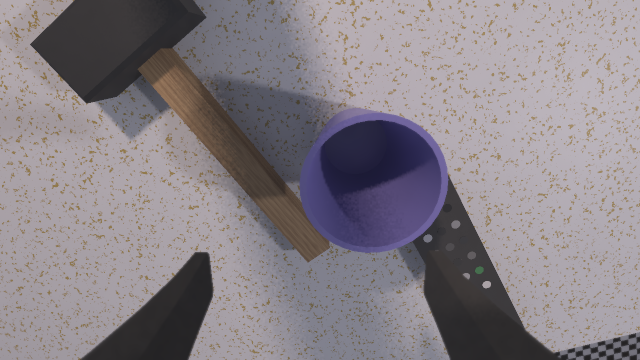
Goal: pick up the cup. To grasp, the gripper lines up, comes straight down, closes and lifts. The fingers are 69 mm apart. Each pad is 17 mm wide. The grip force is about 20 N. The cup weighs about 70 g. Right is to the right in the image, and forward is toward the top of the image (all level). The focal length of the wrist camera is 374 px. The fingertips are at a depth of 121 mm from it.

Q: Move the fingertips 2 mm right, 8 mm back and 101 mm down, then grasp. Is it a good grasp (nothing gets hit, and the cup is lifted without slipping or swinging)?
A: Yes.

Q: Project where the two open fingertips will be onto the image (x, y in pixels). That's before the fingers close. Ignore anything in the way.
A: (261, 187) and (379, 187)

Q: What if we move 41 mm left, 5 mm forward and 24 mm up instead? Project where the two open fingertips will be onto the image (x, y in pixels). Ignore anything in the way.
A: (24, 309) and (294, 307)

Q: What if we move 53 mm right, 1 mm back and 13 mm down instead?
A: (370, 254) and (562, 253)

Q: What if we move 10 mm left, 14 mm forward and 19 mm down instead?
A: (192, 210) and (385, 208)

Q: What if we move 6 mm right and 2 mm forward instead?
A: (230, 267) and (445, 266)

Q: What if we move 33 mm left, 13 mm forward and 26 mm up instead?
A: (41, 286) and (323, 284)

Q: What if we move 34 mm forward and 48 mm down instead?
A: (234, 137) and (401, 136)
